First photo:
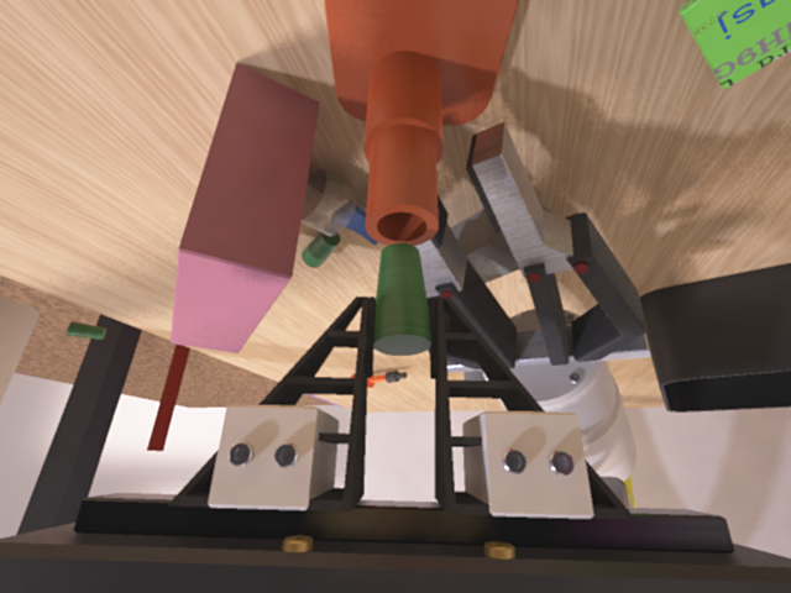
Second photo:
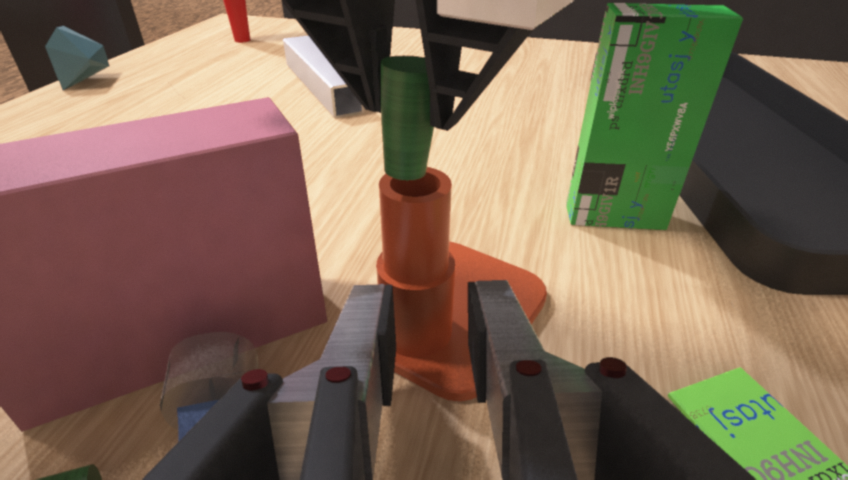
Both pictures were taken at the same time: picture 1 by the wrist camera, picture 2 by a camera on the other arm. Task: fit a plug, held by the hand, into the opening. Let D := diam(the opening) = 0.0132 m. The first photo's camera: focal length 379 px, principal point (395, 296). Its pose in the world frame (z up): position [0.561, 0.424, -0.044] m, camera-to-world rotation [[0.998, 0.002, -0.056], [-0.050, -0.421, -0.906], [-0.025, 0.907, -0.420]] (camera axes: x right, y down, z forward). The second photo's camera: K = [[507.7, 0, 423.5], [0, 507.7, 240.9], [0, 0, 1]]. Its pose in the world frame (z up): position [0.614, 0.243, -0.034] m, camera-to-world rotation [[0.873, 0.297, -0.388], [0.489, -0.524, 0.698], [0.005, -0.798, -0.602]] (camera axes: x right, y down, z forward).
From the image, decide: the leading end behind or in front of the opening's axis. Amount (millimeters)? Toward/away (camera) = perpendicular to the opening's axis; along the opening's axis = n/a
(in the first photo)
4.2 mm behind
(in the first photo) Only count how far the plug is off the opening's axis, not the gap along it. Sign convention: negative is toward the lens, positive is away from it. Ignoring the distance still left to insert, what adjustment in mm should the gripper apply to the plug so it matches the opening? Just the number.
-4.2
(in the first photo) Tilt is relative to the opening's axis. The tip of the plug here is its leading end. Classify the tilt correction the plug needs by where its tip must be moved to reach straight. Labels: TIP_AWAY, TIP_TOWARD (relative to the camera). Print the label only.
TIP_TOWARD
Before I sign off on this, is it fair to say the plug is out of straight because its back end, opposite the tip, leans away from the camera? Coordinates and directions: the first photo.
No
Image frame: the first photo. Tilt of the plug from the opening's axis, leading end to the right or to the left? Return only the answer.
left
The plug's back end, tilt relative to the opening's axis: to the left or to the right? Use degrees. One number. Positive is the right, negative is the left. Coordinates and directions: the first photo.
2
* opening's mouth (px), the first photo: (401, 227)
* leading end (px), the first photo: (400, 254)
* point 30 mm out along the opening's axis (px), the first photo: (399, 337)
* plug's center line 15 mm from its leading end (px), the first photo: (401, 304)
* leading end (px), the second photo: (405, 170)
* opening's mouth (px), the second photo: (415, 183)
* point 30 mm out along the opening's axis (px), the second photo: (414, 66)
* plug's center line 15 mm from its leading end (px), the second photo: (408, 111)
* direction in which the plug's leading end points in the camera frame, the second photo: [-0.08, 0.82, 0.57]
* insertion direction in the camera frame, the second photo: [0.00, 0.80, 0.60]
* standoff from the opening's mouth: 5.7 mm
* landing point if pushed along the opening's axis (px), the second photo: (405, 190)
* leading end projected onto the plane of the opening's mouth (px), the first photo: (400, 236)
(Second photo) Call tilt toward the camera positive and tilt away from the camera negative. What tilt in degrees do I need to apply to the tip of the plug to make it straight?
-2°
